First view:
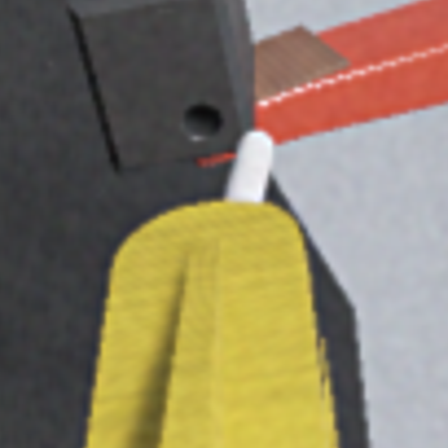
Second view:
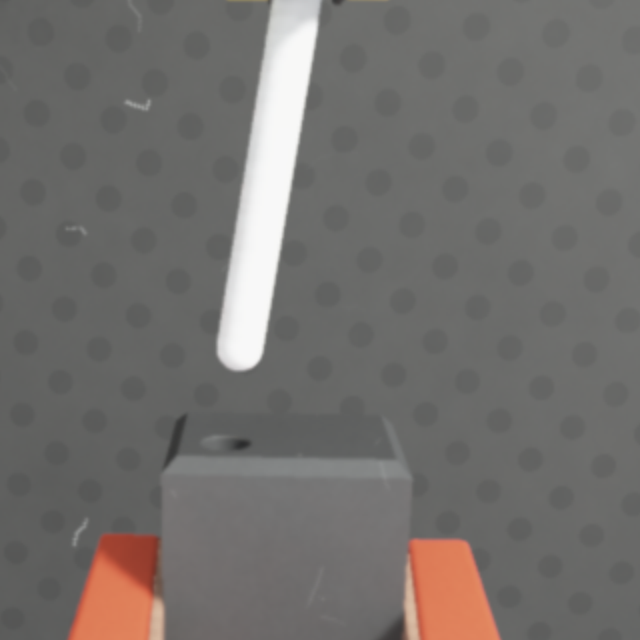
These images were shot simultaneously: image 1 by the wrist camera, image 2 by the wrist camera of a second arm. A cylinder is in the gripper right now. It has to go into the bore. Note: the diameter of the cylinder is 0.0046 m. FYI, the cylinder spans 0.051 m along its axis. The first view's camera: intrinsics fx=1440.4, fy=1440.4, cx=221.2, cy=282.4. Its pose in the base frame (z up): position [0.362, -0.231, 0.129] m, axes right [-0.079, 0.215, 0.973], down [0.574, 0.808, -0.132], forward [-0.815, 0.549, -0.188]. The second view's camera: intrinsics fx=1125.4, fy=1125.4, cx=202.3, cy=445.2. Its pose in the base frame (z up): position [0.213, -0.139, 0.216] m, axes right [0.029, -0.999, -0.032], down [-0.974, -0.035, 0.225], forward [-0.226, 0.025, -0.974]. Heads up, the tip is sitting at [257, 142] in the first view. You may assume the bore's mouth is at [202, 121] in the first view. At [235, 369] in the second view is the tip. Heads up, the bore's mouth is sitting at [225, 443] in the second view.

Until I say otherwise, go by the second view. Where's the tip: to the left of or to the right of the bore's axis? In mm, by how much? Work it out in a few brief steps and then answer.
Tip at [235, 369], bore at [225, 443]
Gap along the axis ≈ 10.5 mm
Pushed straight in, it lands at [234, 465]
Its miss has a component of 9.2 px right
Scale that way ≈ 9.08 px/mm
Offset = 9.2 / 9.08 = 1.0 mm
Answer: Right, 1.0 mm
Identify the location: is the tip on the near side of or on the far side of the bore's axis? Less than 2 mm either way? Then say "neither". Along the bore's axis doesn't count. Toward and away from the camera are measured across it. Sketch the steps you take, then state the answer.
The second view: tip at [235, 369], bore at [225, 443]
The first view: tip at [257, 142], bore at [202, 121]
Let g be the gap along the axis, d the offset away from the second view's camera, and s the offset to the right in the second view
s ≈ 1.0 mm
In the second view it looks 7.7 mm out along the axis: 0.96 g + 0.3 d = 7.7
In the first view it looks 7.4 mm across the axis (right is positive): -0.97 d - 0.25 s = 7.4
Solving: g = 10.5 mm, d = -7.9 mm
Answer: Near side
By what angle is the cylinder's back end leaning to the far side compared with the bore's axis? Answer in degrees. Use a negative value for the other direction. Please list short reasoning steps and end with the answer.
If it were straight, the cylinder would be seen about 77° from end-on
It's seen about 82° from end-on
Its back end leans 82 - 77 = 5° to the far side, so its tip points to the near side
Answer: 5
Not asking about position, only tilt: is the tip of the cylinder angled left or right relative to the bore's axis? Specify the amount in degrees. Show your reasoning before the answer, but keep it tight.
Tip at [235, 369]
30 mm back along its center line: [285, 70]
If it were straight, that would be at [238, 64]
The difference has a component of 47.2 px right
At about 10.29 px/mm, that's 47.2 / 10.29 = 4.6 mm
Its back end leans asin(4.6 / 30) = 9° that way, so its tip points left
Answer: Left, 9°
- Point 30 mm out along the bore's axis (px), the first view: [199, 241]
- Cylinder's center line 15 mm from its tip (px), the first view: [245, 188]
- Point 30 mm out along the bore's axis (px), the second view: [227, 171]
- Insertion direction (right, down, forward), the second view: [0.00, 0.95, 0.30]
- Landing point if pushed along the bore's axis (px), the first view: [256, 104]
